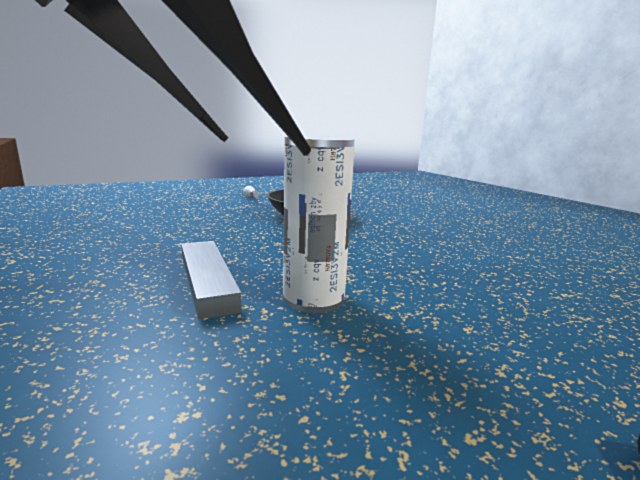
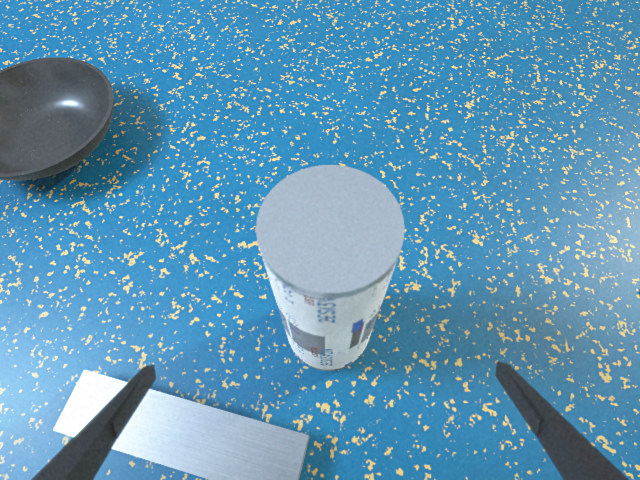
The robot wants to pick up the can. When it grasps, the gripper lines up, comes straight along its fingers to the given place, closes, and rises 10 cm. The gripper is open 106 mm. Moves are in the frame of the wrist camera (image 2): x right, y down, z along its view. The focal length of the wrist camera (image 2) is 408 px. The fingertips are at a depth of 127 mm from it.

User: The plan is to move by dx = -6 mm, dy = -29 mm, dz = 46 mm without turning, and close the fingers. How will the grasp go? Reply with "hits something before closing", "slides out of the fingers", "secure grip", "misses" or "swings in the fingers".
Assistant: secure grip
